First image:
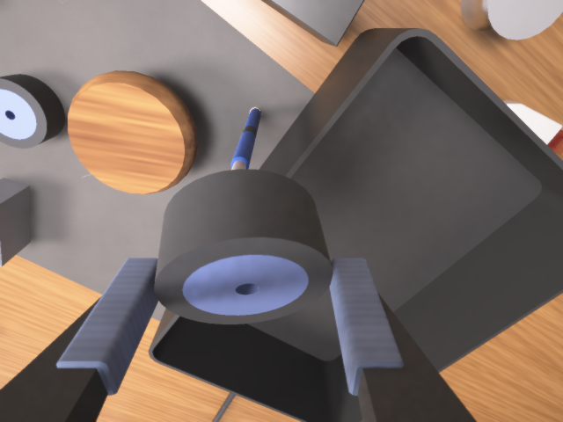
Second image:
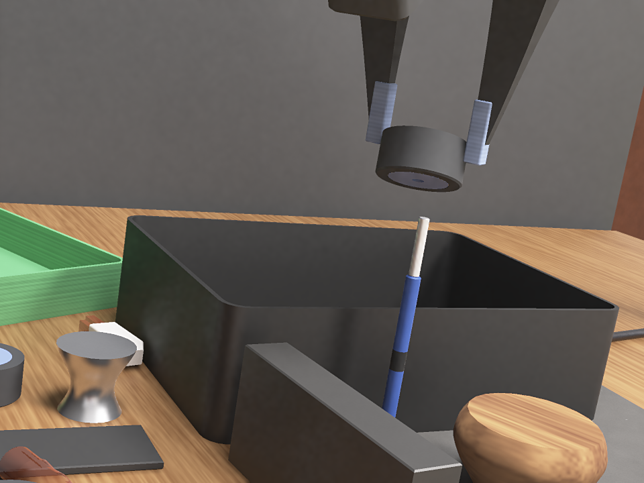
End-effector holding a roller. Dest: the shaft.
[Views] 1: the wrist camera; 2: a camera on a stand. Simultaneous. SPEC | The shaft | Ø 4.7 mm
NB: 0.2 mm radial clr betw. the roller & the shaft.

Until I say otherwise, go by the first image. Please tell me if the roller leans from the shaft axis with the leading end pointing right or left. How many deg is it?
left, 12.6°
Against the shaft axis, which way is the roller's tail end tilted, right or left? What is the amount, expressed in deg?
right, 12.6°
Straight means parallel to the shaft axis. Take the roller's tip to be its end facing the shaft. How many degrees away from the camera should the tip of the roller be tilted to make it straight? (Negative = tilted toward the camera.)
17.4°
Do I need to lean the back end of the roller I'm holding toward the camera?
Yes.
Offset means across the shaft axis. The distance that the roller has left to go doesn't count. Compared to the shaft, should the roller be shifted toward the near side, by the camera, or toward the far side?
Toward the far side, 3 mm.
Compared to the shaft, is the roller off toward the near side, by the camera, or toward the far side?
Toward the near side, 3 mm.
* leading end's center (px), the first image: [242, 223]
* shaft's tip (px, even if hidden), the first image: [229, 198]
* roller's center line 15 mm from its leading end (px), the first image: [246, 275]
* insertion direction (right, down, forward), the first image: [0.00, -0.49, 0.87]
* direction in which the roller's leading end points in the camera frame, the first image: [-0.13, -0.75, 0.64]
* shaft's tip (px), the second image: [424, 217]
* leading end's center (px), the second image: [418, 180]
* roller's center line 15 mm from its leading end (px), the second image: [423, 147]
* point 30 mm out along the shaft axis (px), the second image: [436, 149]
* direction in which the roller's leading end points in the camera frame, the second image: [-0.19, 0.97, -0.15]
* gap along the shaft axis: 0.015 m
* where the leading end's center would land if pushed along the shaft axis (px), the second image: [411, 215]
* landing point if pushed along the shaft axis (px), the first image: [248, 195]
